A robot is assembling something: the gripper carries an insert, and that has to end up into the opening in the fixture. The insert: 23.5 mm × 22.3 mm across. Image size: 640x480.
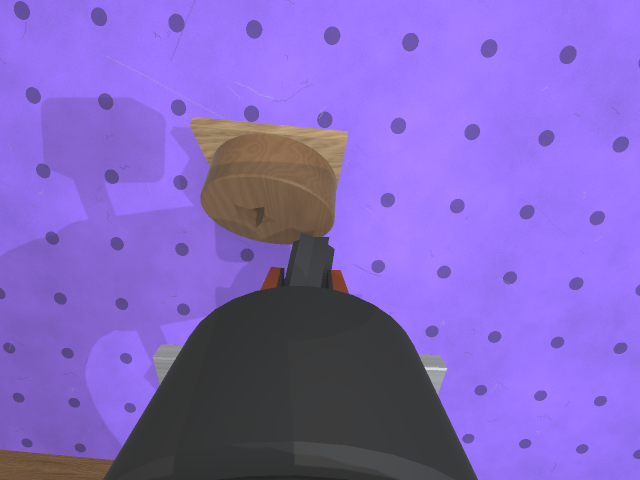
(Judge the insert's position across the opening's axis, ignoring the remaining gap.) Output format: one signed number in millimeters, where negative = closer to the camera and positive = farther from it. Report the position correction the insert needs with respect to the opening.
-7

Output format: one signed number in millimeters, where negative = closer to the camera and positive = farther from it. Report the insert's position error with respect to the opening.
7

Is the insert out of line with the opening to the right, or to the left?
right

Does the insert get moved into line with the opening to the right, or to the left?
left

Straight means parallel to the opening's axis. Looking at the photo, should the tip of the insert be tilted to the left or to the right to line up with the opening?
To the left.
